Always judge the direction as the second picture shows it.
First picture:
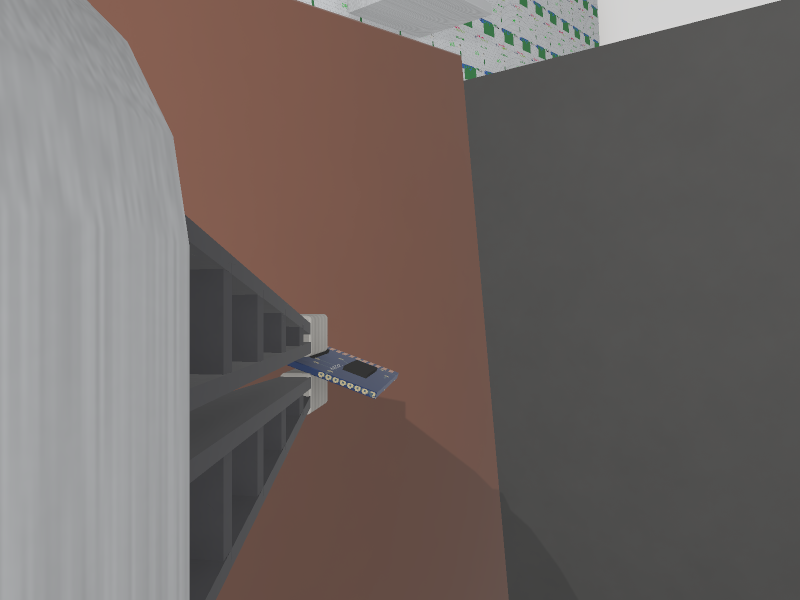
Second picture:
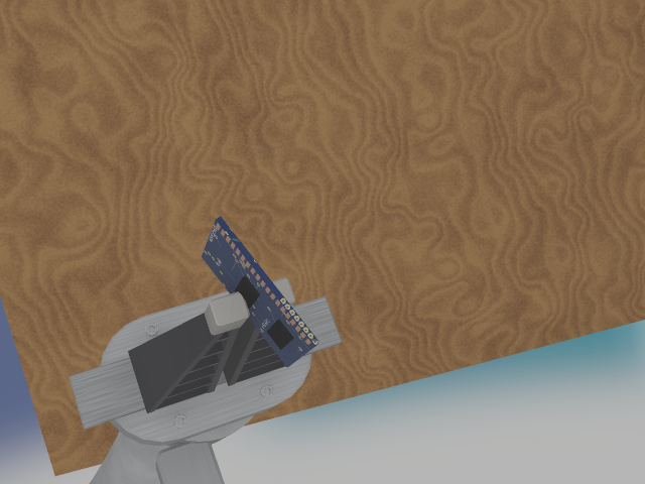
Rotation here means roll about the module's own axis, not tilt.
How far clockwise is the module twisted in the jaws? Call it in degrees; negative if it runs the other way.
-19
